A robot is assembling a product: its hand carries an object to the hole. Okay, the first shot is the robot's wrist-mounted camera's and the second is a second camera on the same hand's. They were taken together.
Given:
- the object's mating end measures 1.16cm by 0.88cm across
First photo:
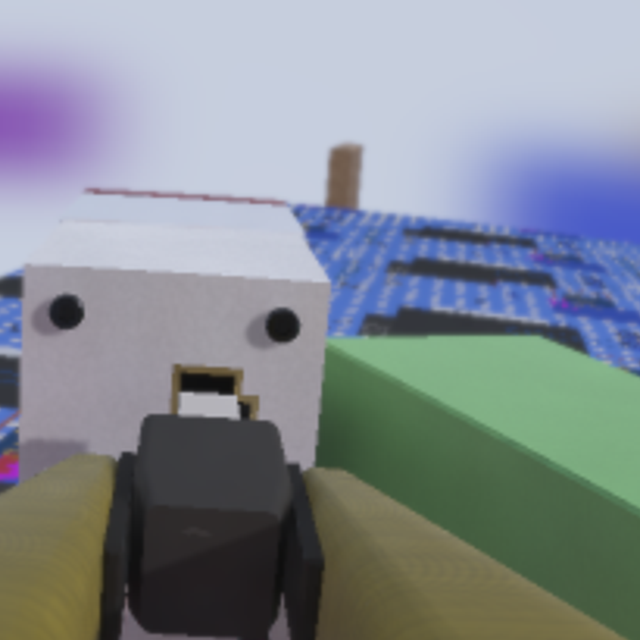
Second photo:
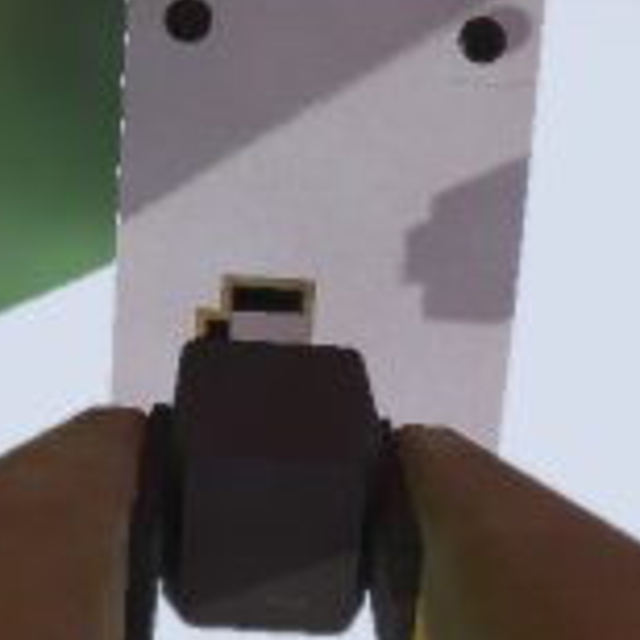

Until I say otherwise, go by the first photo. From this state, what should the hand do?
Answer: It's lined up and straight, so push it straight in.
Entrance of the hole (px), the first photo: [204, 420]
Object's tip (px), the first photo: [205, 441]
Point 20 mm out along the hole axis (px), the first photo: [205, 472]
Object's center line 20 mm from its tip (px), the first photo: [206, 500]
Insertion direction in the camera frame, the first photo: [0.03, -0.31, 0.95]
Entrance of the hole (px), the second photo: [264, 348]
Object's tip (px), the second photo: [265, 376]
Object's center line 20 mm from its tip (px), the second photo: [267, 453]
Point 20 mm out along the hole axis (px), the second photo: [267, 416]
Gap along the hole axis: 9 mm
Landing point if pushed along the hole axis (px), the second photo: [264, 348]
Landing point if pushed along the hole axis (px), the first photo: [204, 420]
